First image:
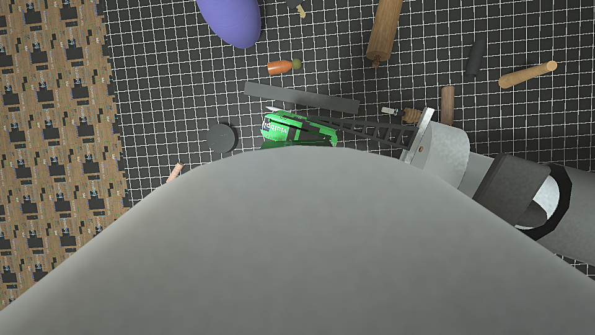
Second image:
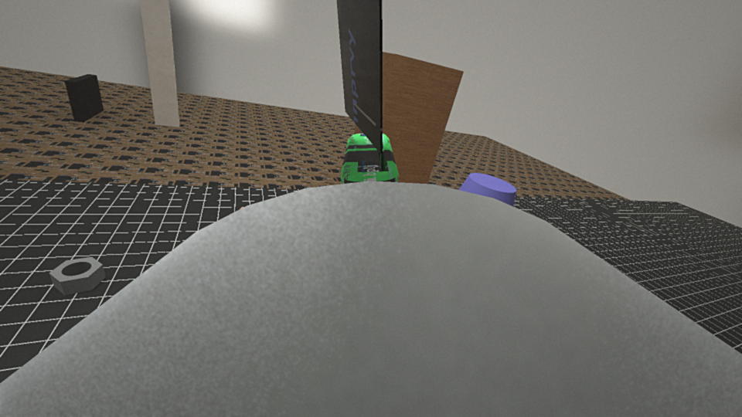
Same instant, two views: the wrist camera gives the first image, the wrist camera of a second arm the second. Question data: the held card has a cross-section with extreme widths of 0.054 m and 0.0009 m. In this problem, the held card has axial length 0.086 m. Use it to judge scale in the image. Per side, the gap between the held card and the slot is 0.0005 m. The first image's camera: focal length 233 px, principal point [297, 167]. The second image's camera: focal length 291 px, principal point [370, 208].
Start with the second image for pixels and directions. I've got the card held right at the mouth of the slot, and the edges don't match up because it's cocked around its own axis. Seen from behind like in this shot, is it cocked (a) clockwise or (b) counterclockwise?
b
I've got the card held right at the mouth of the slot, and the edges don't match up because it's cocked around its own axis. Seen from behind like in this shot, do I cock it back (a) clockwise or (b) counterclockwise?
a
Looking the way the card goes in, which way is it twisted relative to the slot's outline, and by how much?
Counterclockwise, 17°
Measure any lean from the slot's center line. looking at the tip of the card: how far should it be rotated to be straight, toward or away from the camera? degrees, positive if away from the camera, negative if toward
-8°
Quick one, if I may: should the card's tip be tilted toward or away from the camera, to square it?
Toward
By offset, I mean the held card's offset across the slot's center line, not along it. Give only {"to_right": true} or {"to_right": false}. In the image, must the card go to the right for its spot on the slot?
{"to_right": true}
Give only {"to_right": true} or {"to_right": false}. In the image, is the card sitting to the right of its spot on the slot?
{"to_right": false}
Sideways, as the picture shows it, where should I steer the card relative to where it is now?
Further right
